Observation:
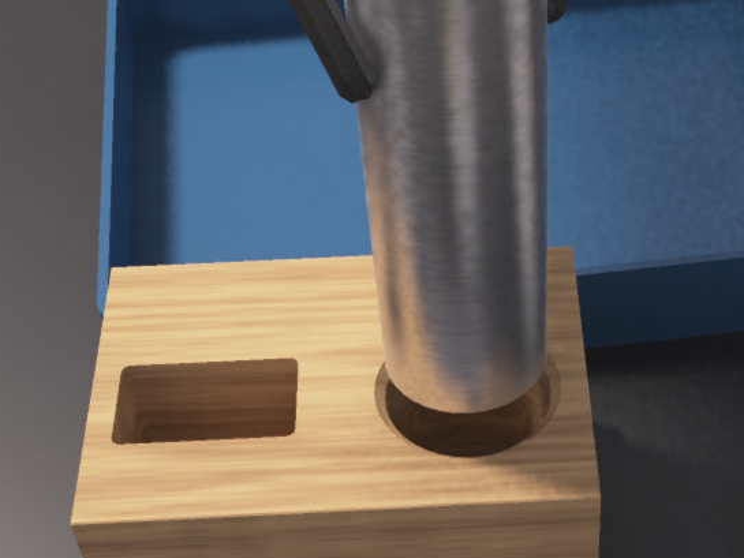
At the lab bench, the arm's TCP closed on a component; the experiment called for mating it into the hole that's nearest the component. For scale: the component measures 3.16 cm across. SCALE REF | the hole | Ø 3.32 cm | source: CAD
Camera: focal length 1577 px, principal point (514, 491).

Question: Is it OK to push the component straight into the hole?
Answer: Yes. It's lined up and straight, so push it straight in.
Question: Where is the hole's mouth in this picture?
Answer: (467, 387)
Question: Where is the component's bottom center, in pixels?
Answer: (465, 352)
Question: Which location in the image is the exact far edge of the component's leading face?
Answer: (462, 296)
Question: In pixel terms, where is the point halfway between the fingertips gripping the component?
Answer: (461, 55)
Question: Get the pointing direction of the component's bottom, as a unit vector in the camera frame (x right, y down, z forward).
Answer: [0.01, 0.64, 0.77]
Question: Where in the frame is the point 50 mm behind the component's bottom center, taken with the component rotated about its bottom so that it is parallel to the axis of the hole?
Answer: (454, 145)
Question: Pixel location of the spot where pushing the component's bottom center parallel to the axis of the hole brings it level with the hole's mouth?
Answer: (467, 387)
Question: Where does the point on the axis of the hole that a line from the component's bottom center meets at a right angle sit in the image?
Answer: (465, 352)
